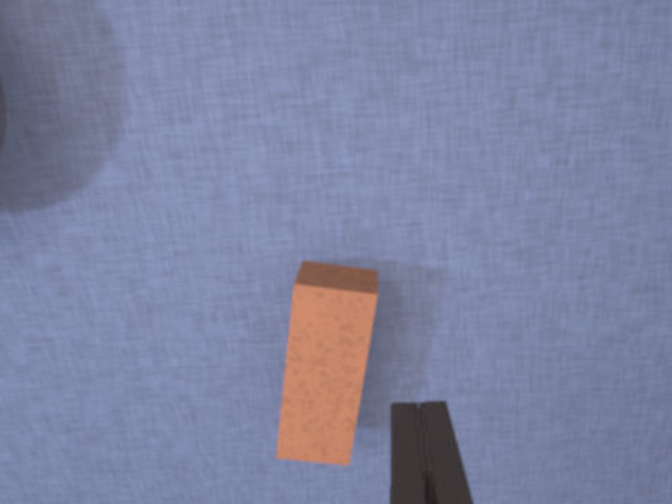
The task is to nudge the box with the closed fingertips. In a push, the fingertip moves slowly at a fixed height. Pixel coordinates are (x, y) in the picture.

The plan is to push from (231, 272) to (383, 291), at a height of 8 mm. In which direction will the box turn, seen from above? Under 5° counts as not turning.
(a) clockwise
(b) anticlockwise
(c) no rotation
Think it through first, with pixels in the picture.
In the picture, it goes mostly right.
The center of mass is at (326, 364). Projected to the push's height, it's at (327, 357).
The push's line passes above the center of mass.
Pushing right, above the center of mass, turns it clockwise.
Answer: a
